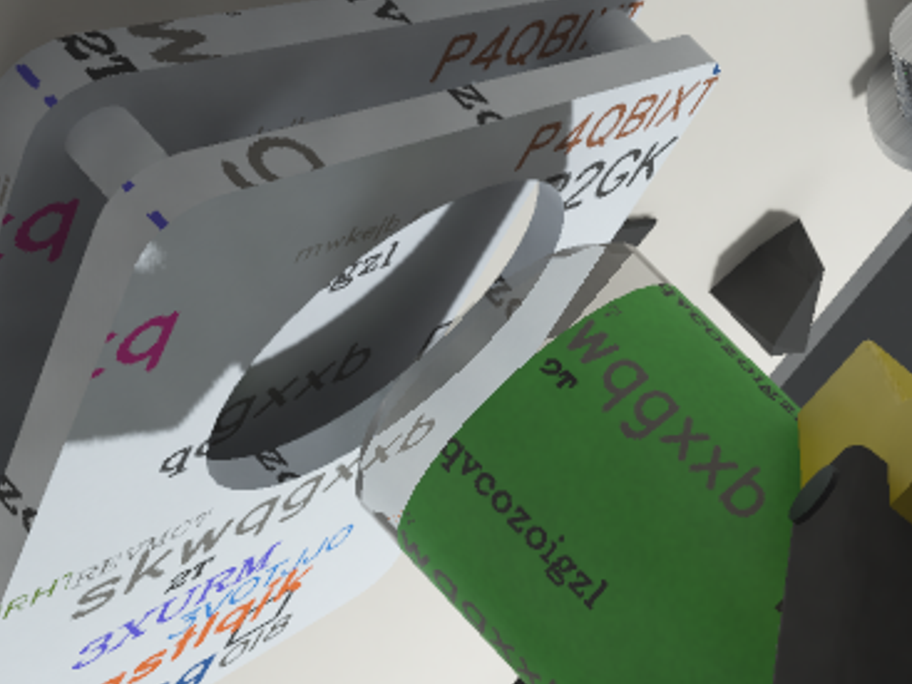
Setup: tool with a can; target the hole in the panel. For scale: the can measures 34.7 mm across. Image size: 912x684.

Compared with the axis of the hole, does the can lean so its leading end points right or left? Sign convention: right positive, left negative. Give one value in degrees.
-1.3

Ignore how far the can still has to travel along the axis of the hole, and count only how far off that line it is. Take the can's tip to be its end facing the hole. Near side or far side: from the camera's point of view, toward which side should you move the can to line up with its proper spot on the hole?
Far side

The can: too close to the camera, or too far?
Too close

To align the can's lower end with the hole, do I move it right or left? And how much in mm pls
4.9 mm left

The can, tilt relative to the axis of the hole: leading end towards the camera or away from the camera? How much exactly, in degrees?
2.7 degrees away

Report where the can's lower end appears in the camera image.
(493, 365)

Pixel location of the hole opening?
(398, 339)

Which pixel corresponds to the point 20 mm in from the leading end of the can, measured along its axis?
(638, 514)

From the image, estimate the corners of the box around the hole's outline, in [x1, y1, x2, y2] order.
[206, 180, 564, 490]

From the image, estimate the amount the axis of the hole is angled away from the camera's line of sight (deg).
70.5

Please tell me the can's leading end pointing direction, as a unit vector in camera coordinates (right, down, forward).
[-0.71, -0.69, 0.17]

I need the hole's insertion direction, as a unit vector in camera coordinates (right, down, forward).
[-0.69, -0.71, 0.13]

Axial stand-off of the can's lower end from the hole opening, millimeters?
9.6 mm

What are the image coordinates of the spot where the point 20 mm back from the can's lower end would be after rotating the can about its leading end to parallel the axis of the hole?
(636, 519)

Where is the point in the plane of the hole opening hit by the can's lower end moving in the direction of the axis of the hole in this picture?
(426, 293)

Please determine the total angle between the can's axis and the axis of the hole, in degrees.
3.0
